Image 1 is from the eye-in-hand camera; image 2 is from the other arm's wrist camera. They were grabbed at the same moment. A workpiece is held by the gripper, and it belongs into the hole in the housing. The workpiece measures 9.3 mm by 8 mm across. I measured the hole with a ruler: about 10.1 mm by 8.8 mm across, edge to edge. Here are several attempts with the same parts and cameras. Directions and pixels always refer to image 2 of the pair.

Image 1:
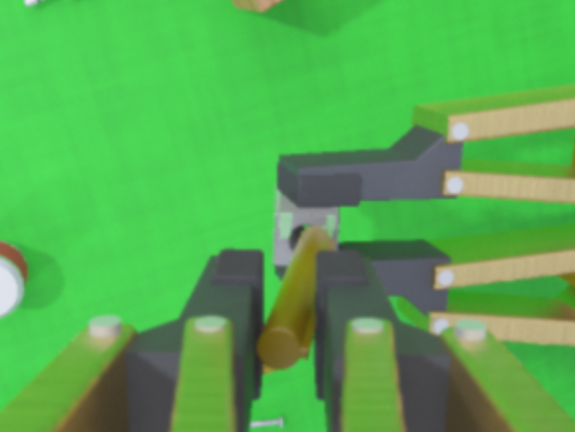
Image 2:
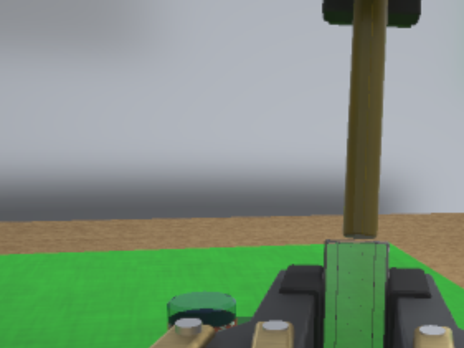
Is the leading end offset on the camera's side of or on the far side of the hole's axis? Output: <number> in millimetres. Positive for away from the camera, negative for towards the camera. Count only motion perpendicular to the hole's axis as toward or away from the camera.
-2
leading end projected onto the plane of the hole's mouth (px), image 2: x=359, y=241
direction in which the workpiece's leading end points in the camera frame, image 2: [-0.04, 0.99, -0.09]

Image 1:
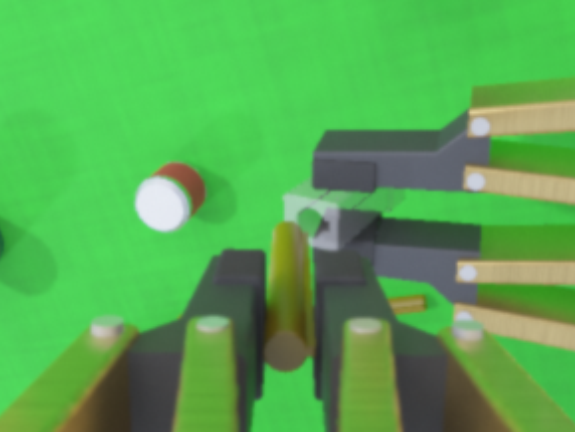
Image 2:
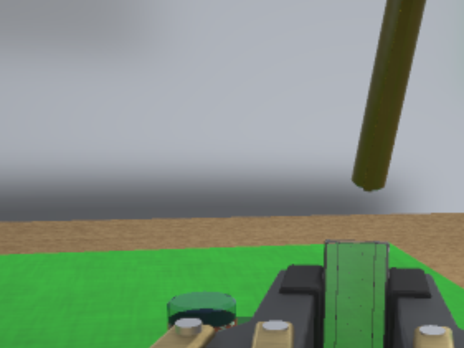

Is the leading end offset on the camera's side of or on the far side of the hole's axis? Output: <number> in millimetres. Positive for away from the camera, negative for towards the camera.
-1
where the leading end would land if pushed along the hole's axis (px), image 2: x=366, y=242
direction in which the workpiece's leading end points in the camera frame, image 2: [-0.19, 0.86, 0.47]

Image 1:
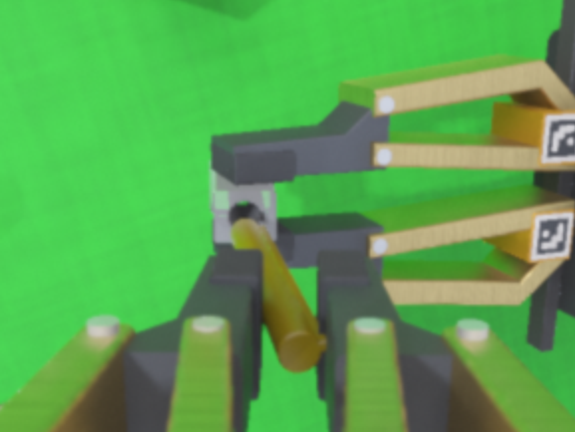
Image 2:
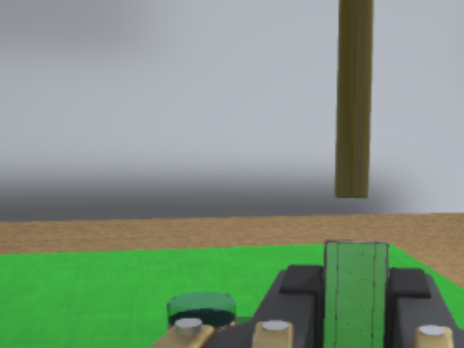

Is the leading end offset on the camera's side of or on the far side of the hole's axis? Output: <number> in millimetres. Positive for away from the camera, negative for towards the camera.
0
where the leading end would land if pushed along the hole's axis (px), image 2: x=350, y=241
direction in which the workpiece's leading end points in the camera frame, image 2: [-0.03, 1.00, 0.08]
